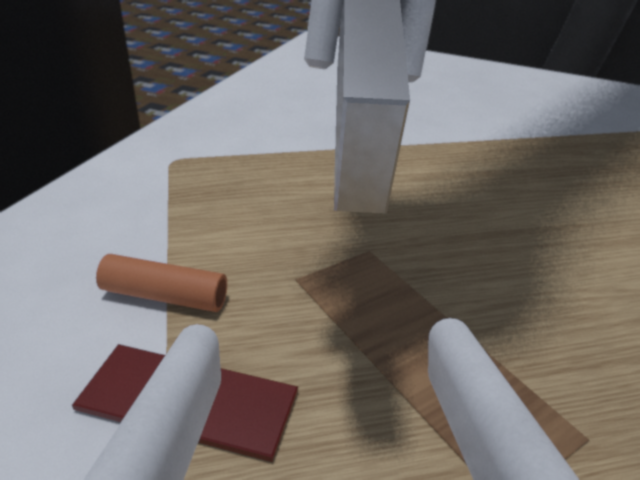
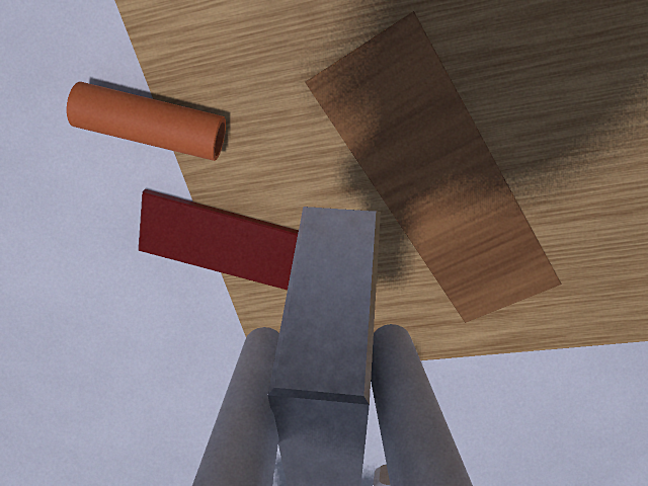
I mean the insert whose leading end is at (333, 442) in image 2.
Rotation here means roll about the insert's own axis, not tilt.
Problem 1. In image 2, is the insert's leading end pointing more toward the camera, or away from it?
Away
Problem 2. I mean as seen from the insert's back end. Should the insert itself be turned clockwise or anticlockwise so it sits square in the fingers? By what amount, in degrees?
Anticlockwise, 7°
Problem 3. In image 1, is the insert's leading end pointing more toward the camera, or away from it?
Toward
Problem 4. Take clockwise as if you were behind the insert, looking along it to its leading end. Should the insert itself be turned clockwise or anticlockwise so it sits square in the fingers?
Anticlockwise
